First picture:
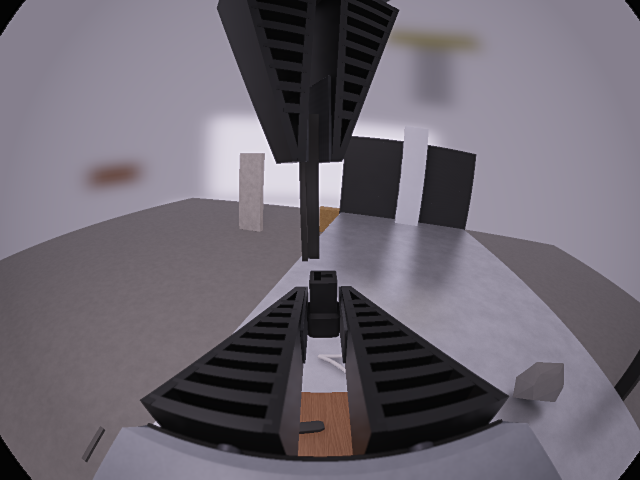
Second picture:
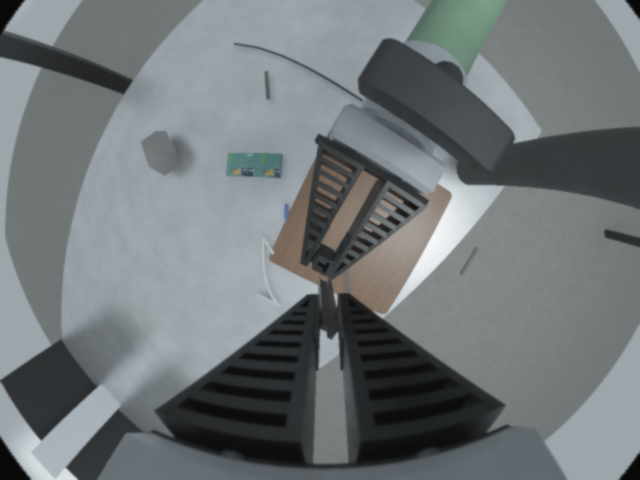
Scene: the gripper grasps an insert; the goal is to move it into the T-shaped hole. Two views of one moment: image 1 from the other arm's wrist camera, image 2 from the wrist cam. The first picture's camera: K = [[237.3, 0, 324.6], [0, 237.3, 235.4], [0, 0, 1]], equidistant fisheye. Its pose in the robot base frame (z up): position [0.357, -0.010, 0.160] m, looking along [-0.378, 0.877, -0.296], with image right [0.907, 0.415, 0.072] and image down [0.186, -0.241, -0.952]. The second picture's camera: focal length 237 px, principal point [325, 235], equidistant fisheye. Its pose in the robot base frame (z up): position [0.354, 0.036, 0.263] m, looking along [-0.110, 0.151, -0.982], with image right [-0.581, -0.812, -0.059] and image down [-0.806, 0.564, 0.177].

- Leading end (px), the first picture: [311, 257]
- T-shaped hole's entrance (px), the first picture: [323, 275]
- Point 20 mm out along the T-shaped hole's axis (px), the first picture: [322, 229]
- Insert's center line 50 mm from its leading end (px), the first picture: [309, 139]
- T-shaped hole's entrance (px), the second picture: [322, 266]
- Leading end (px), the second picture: [323, 282]
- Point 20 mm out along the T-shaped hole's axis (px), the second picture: [322, 277]
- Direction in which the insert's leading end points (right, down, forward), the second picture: [-0.04, -0.15, 0.99]
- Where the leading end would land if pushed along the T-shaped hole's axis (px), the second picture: [323, 279]
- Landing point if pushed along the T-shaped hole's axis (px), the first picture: [311, 267]
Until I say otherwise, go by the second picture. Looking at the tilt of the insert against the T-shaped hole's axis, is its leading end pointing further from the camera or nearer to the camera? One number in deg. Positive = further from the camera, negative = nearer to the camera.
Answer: 4
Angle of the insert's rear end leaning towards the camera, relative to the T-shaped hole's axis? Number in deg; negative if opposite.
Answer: 4
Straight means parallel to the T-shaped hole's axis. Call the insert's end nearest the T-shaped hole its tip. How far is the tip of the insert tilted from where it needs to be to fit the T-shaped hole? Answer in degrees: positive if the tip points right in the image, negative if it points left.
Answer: -2°
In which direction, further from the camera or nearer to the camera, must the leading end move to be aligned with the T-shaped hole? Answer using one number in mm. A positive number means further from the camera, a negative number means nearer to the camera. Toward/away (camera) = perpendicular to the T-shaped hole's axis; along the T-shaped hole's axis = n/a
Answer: -10
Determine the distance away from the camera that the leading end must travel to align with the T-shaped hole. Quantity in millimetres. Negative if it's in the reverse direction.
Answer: -10
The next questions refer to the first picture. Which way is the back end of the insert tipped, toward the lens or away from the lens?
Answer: Toward the lens
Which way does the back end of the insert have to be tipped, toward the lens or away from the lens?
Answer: Away from the lens
